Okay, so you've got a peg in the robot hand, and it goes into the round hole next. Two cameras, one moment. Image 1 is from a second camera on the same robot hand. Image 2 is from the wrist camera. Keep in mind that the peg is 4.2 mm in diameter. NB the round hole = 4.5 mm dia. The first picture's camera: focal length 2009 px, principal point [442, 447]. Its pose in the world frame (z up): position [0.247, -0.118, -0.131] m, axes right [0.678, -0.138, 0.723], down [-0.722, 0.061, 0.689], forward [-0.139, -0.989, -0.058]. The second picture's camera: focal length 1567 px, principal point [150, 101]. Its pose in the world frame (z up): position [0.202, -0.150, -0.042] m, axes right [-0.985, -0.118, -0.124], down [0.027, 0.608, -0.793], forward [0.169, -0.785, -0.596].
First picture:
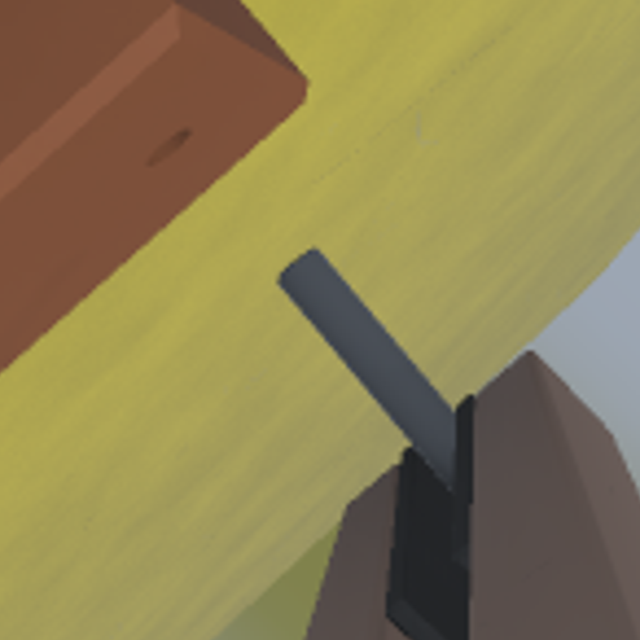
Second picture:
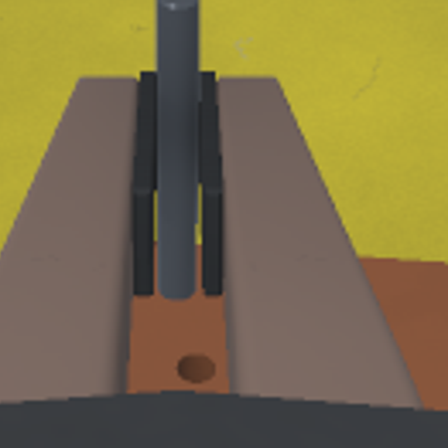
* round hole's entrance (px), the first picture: [168, 147]
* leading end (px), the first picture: [295, 263]
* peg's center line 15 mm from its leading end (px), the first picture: [420, 412]
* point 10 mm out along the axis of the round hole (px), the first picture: [249, 245]
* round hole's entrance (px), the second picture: [196, 368]
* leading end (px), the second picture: [177, 289]
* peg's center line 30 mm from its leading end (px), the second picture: [178, 61]
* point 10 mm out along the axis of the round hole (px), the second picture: [197, 305]
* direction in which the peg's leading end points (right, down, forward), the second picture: [0.01, 0.80, 0.60]
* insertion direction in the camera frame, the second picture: [0.01, 0.79, 0.61]
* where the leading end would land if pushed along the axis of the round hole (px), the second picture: [177, 375]
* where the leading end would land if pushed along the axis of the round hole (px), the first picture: [183, 128]
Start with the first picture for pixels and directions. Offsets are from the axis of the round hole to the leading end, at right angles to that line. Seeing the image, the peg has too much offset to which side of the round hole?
The right
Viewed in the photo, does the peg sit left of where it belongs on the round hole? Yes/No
No
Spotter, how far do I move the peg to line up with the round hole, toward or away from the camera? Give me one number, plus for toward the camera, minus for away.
-2 mm
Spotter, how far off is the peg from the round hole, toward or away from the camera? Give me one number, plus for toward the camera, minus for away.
+2 mm
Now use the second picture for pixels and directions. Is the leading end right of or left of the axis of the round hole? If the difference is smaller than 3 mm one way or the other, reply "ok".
ok
